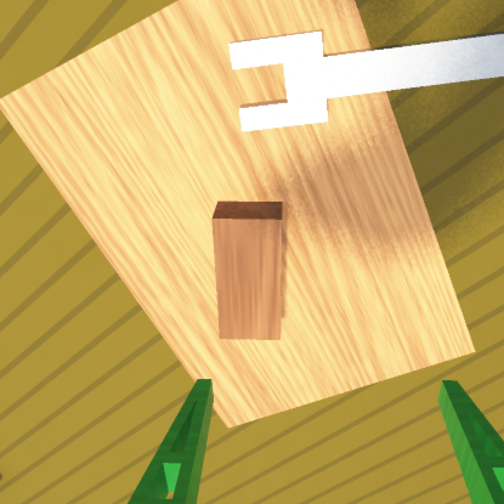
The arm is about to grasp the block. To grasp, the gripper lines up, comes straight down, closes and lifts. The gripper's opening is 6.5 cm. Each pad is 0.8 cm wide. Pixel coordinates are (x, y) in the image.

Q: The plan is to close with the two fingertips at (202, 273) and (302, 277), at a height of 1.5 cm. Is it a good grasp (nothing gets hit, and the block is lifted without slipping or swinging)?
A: Yes
